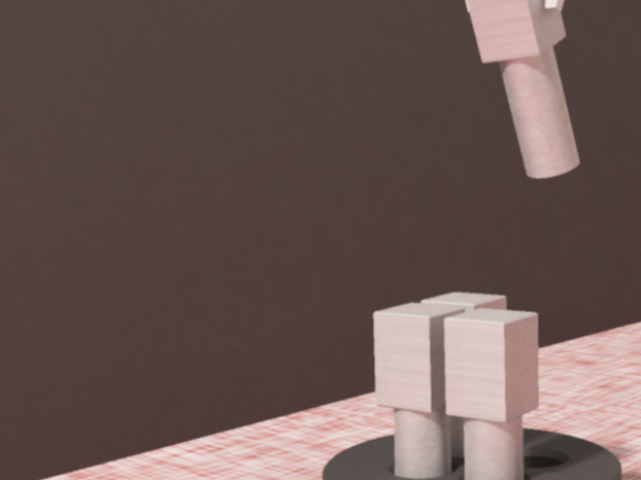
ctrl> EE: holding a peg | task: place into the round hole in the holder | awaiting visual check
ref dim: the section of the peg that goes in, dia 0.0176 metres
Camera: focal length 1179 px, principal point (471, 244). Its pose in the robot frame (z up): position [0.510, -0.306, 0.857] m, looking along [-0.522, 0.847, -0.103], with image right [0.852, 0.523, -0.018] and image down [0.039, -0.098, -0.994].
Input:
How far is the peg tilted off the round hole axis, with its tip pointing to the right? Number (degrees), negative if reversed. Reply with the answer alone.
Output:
12

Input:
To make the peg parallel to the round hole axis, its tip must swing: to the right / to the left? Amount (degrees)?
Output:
left, 12 degrees

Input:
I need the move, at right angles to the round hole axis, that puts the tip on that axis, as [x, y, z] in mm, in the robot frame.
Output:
[3.0, -20.4, 0.0]

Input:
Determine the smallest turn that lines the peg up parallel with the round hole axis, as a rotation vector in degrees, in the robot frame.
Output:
[-20, 4, 0]

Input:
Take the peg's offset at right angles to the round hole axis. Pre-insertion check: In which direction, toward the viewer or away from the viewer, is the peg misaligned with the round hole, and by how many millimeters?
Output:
Away from the viewer, 19.4 mm

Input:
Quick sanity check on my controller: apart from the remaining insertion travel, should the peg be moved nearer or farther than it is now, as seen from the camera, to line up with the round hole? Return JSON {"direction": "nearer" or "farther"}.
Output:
{"direction": "nearer"}

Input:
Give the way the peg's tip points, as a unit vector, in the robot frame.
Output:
[0.06, 0.33, -0.94]

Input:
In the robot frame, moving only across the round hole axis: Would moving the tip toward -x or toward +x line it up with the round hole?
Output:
+x

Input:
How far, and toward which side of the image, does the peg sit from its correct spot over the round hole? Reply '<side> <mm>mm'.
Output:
right 7.0mm

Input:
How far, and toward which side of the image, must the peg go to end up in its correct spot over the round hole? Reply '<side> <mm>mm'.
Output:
left 7.0mm

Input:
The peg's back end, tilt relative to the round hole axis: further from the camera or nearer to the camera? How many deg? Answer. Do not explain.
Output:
nearer, 16 degrees

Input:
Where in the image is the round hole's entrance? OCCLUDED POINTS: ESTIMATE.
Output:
(534, 458)

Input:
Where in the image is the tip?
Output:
(553, 167)

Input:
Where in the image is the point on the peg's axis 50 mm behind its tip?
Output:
(517, 19)

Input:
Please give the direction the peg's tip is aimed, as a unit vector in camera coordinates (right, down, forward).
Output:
[0.25, 0.90, 0.35]

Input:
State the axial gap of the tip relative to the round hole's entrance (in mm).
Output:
91.7 mm

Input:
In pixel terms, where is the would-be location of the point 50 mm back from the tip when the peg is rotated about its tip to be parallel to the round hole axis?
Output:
(551, 12)

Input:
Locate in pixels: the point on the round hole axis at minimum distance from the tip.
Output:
(531, 170)

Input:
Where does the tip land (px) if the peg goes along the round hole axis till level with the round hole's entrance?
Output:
(556, 441)
